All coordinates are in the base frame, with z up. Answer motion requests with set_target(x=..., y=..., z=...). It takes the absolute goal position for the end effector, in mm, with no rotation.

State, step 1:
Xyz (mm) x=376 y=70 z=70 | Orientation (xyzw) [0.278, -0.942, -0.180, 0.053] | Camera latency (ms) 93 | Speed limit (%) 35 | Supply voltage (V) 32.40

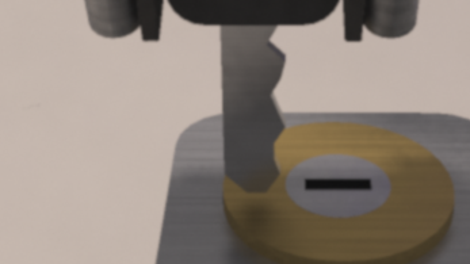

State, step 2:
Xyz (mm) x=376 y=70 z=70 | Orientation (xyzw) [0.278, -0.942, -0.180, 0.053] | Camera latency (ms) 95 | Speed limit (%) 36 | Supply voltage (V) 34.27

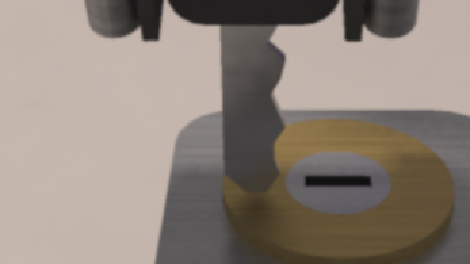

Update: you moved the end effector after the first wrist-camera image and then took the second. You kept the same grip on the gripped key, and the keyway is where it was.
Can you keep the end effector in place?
set_target(x=376, y=70, z=70)
